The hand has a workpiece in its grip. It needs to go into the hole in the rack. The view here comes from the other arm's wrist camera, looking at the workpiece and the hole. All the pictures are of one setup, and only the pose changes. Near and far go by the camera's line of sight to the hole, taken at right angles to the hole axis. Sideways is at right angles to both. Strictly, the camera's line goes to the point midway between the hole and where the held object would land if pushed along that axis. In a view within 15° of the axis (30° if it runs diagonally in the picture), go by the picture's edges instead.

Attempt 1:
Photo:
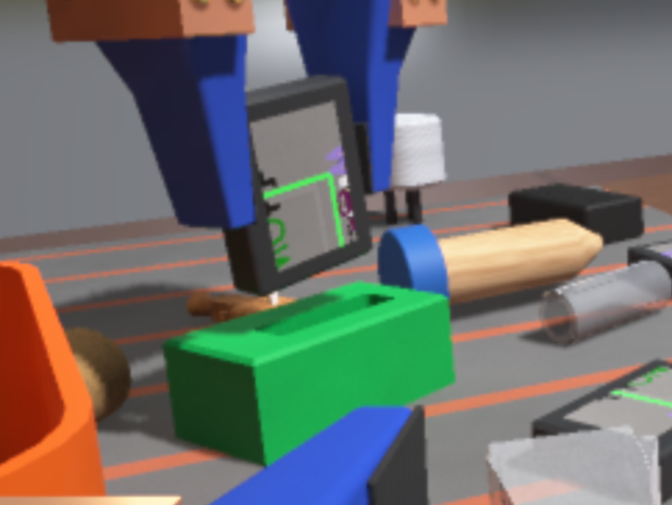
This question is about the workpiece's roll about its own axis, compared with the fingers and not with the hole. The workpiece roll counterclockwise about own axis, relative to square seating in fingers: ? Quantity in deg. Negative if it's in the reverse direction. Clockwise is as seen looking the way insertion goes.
-8
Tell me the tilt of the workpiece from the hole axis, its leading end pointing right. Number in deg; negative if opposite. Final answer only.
3
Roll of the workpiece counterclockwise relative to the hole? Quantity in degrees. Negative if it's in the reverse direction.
0
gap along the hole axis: 11.2 mm

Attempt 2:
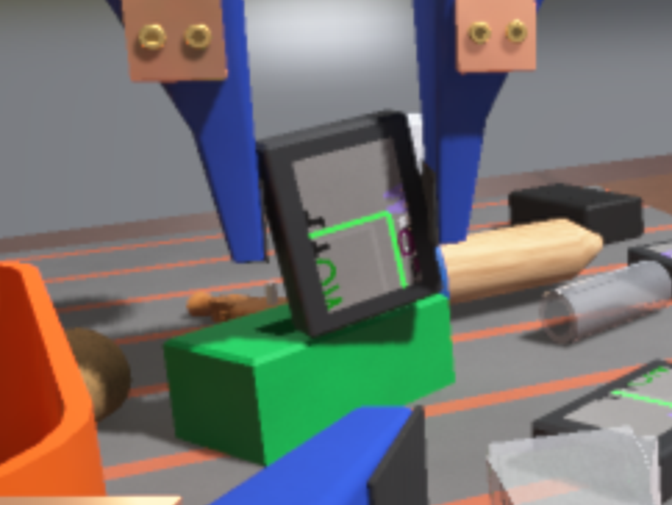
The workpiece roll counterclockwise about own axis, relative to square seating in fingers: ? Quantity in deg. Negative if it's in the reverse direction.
17
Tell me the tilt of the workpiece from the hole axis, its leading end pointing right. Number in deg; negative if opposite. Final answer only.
6
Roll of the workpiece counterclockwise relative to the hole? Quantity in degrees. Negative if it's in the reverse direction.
-18
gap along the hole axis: 2.8 mm

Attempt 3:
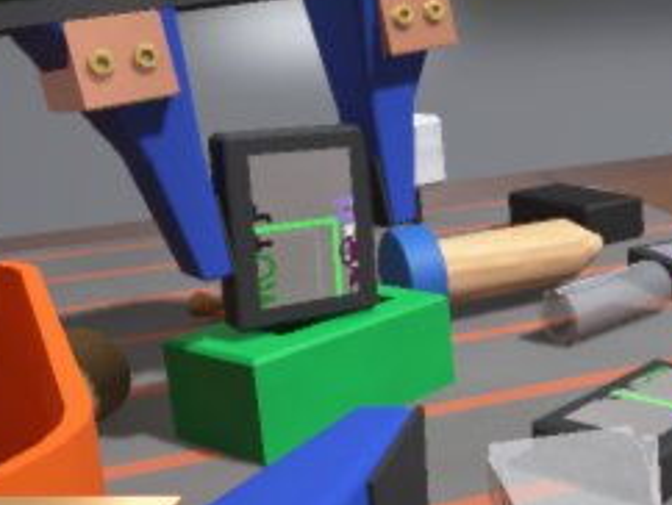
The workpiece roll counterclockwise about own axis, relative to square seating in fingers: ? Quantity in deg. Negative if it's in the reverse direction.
0
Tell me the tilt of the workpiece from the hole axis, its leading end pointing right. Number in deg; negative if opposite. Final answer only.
-2
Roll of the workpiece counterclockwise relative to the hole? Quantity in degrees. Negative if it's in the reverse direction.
-16
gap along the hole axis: 1.5 mm

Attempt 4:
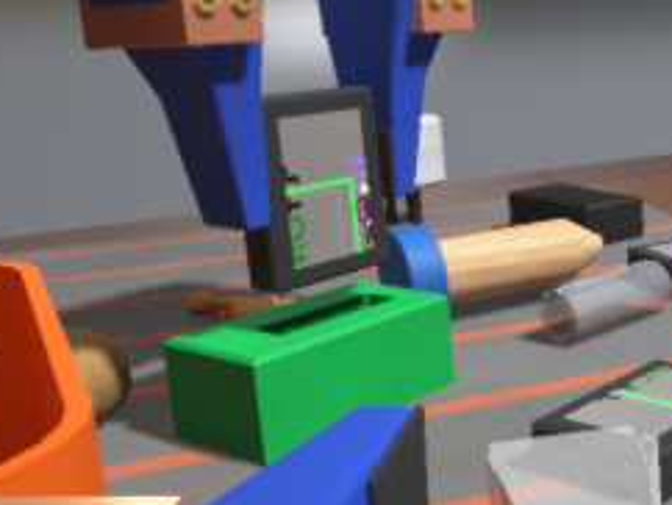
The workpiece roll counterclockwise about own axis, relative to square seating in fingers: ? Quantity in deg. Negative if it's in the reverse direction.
0
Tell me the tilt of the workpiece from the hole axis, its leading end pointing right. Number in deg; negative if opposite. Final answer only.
0
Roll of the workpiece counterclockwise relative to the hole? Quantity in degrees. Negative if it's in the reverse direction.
0
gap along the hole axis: 9.4 mm

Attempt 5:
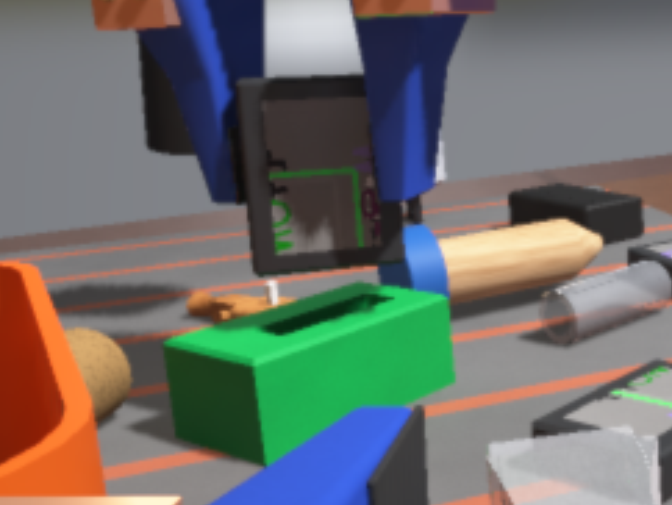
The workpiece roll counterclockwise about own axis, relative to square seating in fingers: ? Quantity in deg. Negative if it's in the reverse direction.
29
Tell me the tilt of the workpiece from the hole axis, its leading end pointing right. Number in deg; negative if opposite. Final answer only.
-1
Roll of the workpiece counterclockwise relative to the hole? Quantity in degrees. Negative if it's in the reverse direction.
-38
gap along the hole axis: 13.3 mm

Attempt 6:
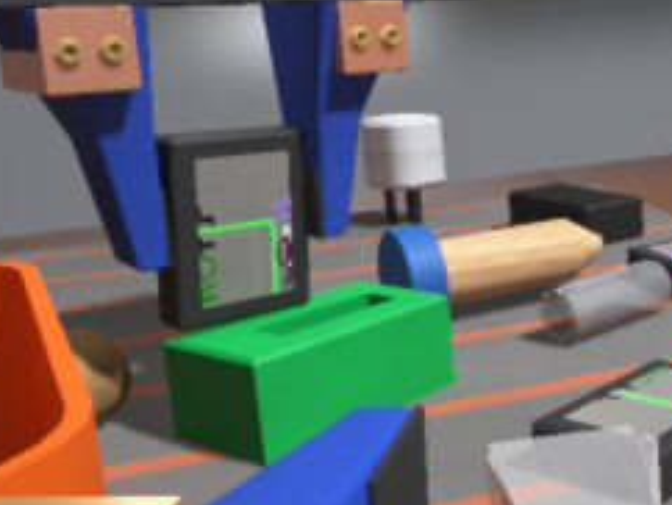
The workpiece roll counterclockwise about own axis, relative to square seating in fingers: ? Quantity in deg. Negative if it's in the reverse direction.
8
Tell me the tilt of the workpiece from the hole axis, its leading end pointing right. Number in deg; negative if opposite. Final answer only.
-4
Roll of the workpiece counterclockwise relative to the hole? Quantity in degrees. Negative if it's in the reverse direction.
-5
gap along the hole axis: 1.2 mm

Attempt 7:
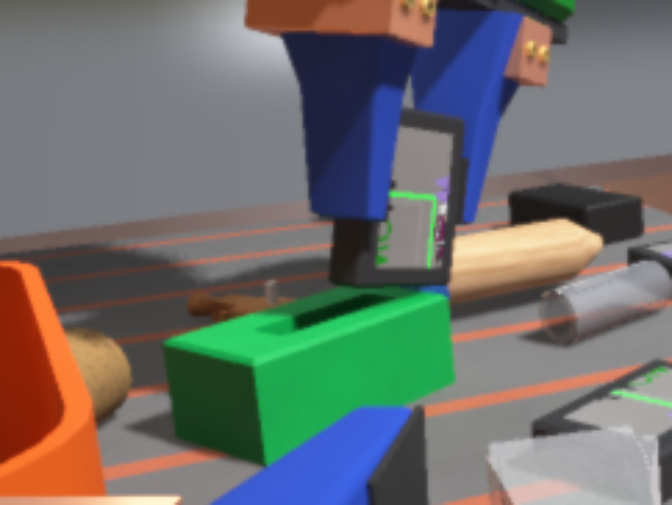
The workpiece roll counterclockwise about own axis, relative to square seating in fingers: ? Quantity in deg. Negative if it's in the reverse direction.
-11
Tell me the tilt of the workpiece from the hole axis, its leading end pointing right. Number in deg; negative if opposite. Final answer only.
-11
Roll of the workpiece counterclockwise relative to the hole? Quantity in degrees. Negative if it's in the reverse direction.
4
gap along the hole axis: 3.9 mm

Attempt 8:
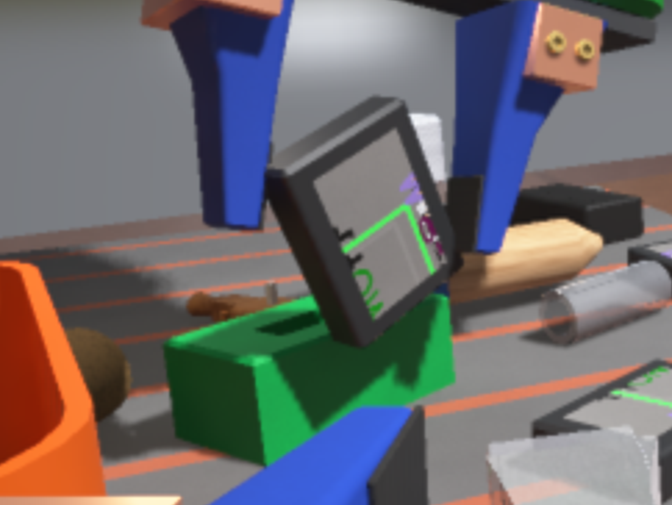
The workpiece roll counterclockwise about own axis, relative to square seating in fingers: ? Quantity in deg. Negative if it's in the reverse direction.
22
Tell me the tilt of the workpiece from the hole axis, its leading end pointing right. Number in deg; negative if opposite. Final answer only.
15
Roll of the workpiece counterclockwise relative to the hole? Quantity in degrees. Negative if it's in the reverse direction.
-2
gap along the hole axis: 6.0 mm
